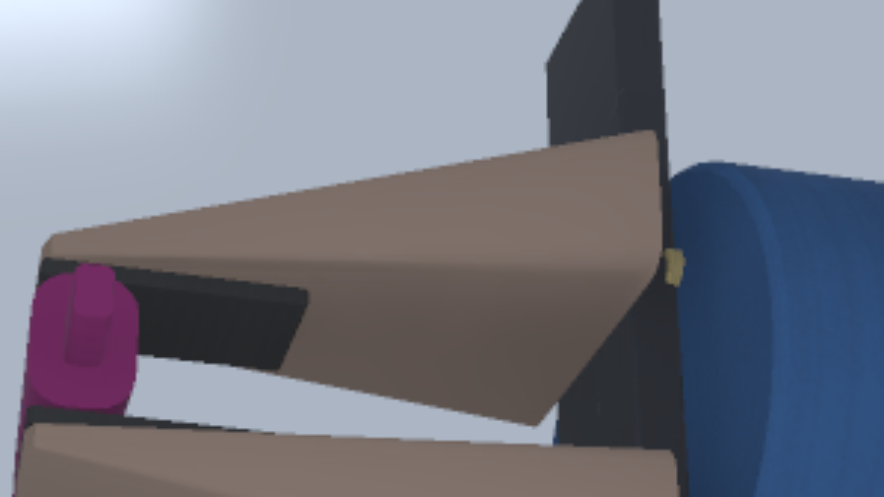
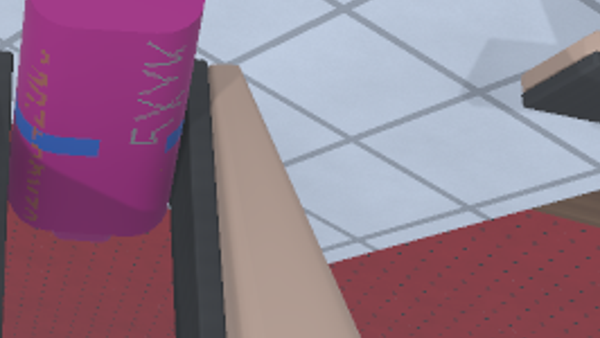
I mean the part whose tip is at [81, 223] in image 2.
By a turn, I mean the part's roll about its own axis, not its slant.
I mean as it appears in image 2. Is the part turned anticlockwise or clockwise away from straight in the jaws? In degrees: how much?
Clockwise, 1 deg
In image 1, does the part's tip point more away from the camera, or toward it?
Toward
